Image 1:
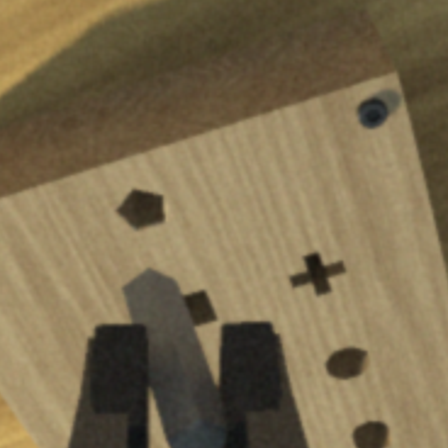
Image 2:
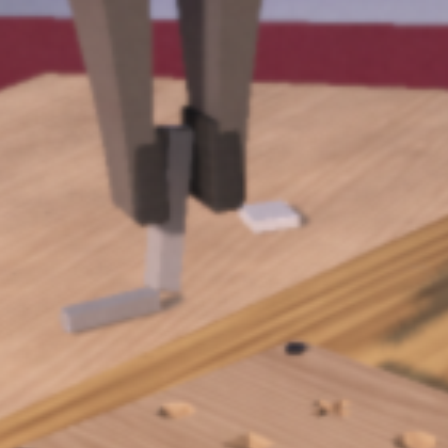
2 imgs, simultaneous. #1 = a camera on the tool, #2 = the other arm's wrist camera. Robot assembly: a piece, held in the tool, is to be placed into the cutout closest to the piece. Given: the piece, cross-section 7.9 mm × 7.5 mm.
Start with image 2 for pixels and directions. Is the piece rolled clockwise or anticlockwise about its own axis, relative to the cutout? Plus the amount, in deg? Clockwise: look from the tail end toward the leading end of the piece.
Clockwise, 19°
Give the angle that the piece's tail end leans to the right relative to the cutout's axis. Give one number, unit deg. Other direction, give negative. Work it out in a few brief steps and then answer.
Leading end at (163, 289)
30 mm back along its center line: (175, 134)
If it were straight, that would be at (150, 137)
The difference has a component of 25.4 px to the right
At about 5.08 px/mm, that's 25.4 / 5.08 = 5.0 mm
Its tail end leans asin(5.0 / 30) = 10° that way, so its leading end points to the left
Answer: 10
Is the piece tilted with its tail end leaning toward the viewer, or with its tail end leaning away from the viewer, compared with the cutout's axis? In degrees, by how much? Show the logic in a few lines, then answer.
If it were straight, the piece would be seen about 71° from end-on
It's seen about 79° from end-on
Its tail end leans 79 - 71 = 8° away from the viewer, so its leading end points toward the viewer
Answer: Away, 8°
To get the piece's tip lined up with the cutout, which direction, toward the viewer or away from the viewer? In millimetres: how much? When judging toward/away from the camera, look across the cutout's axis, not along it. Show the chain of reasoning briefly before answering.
Image 2: leading end at (163, 289), cutout at (174, 410)
Image 1: leading end at (148, 289), cutout at (143, 209)
Let g be the gap along the axis, d the offset away from image 2's camera, and s the offset to the right in image 2
s ≈ -0.2 mm
In image 2 it looks 25.0 mm out along the axis: 0.91 g + 0.41 d = 25.0
In image 1 it looks 11.3 mm out along the axis: 0.59 g - 0.78 d + 0.21 s = 11.3
Solving: g = 25.4 mm, d = 4.7 mm
Answer: Toward, 4.7 mm
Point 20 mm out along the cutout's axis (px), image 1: (142, 289)
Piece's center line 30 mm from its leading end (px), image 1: (197, 437)
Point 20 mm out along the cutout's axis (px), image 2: (167, 321)
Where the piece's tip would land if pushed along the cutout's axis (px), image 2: (172, 402)
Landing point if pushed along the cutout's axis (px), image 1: (149, 187)
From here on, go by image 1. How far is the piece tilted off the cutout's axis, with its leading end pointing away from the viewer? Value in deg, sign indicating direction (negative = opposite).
5
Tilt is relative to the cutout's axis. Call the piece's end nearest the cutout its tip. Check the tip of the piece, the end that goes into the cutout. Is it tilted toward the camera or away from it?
Away from it
